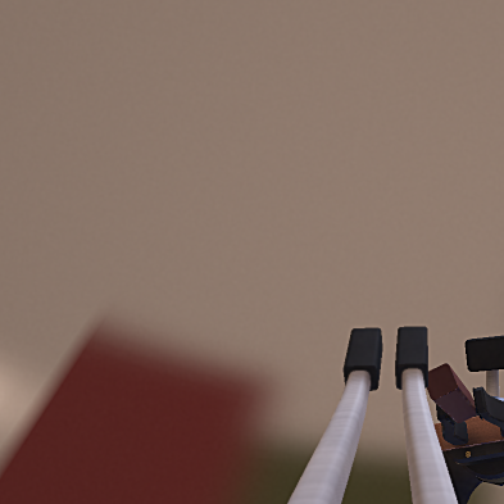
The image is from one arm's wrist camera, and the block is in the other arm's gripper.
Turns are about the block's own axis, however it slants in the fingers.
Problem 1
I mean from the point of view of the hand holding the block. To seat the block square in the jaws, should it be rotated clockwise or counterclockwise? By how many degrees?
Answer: 16° counterclockwise

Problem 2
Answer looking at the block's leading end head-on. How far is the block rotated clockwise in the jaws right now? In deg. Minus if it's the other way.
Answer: -16

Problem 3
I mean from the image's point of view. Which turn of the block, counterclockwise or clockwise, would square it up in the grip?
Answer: clockwise
